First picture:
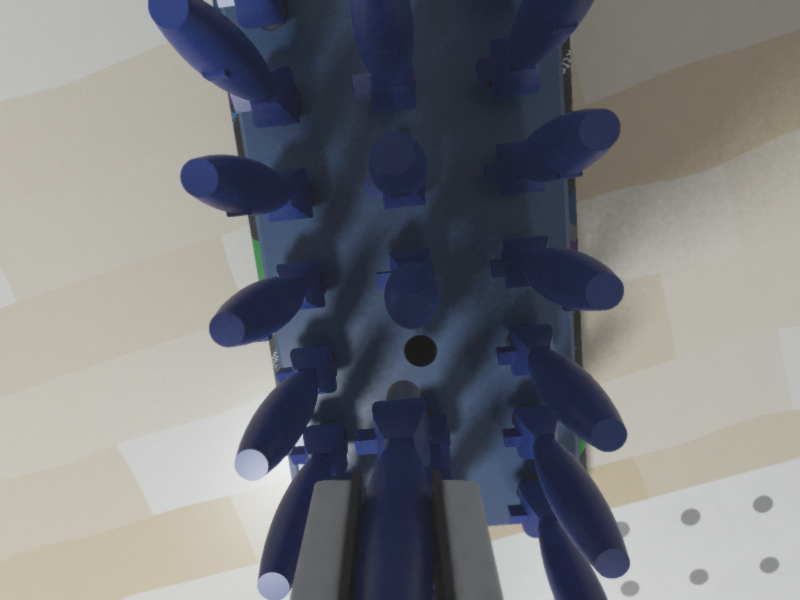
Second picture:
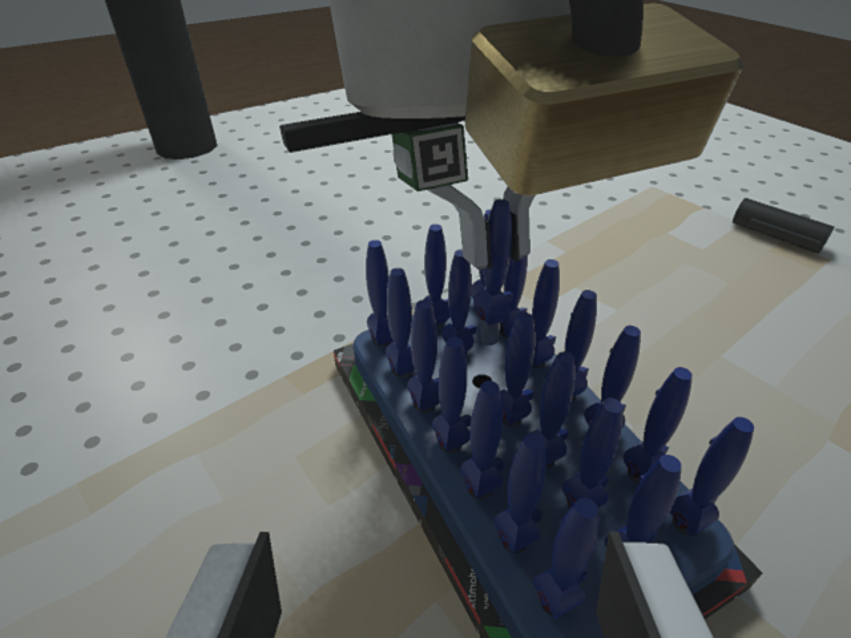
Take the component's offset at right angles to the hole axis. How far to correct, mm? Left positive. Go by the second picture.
1 mm
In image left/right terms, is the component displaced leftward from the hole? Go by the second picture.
No
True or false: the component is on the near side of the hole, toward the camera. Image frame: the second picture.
False
